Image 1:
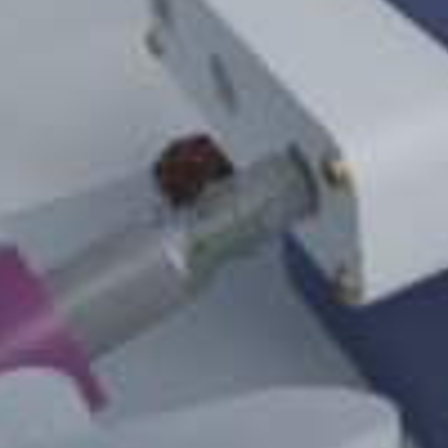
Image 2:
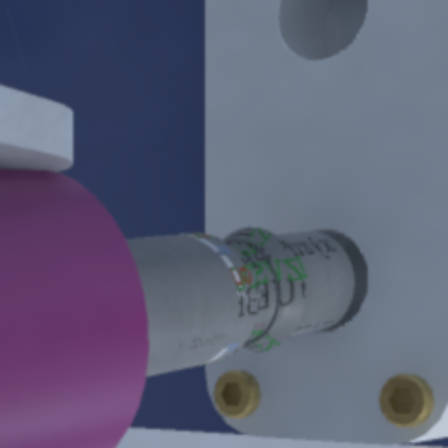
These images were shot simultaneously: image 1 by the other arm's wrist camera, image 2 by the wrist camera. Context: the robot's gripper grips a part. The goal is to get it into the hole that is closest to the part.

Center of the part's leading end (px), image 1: (293, 183)
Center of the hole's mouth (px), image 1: (302, 179)
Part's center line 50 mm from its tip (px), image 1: (32, 338)
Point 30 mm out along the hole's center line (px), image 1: (135, 243)
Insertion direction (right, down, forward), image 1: [0.84, -0.31, 0.45]
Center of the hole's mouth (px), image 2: (321, 280)
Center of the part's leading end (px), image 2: (314, 280)
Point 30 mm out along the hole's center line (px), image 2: (179, 270)
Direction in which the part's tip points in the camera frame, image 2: [0.70, -0.12, 0.70]
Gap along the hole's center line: 1.8 mm
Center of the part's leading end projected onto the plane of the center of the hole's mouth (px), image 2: (321, 281)
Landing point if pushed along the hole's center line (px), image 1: (302, 179)

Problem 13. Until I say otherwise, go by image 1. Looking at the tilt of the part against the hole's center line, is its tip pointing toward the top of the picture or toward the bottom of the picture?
Up

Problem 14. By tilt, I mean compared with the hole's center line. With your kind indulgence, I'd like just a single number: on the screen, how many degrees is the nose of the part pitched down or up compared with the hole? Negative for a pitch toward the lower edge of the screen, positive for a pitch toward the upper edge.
+9.4°

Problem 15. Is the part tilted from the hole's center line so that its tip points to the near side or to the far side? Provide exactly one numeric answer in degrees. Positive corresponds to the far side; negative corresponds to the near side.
1.3

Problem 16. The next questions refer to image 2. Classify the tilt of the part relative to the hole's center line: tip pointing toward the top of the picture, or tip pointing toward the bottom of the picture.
Up

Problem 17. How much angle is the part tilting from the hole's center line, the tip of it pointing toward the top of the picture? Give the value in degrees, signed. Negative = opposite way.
7.7
